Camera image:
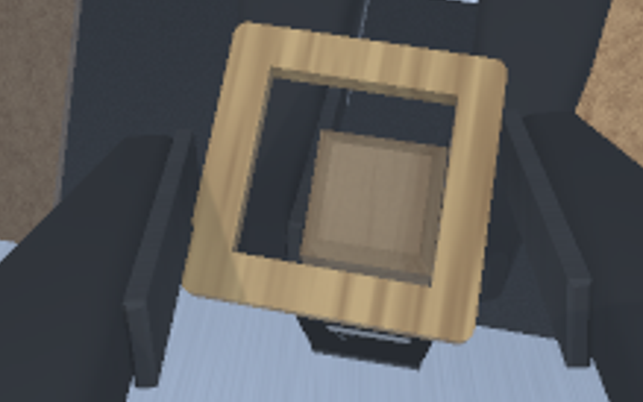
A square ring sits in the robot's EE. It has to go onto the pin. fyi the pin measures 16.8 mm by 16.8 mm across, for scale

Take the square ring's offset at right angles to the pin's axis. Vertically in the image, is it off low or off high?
High

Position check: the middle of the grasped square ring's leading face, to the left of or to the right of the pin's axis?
left

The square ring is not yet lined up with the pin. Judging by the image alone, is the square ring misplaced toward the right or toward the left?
Toward the left

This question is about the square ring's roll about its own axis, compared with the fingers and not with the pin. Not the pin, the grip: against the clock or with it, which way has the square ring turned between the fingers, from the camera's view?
with

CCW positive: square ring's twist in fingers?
-13°

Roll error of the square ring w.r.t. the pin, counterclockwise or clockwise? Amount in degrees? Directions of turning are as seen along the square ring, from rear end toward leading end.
1° clockwise

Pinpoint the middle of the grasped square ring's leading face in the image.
(348, 180)

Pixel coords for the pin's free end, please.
(375, 196)

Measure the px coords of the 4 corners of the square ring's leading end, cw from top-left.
(240, 32), (504, 72), (469, 347), (182, 294)

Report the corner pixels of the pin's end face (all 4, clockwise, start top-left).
(333, 141), (431, 156), (419, 254), (317, 238)

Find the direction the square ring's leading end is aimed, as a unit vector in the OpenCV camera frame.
[0.07, 0.35, 0.93]

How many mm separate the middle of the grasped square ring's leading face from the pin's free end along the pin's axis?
Can't tell exactly when looking along the axis: roughly 0 to 8 mm. A look from the side would settle it.

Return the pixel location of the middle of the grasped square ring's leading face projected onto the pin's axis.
(375, 190)

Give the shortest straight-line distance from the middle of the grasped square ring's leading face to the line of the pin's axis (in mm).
3.6
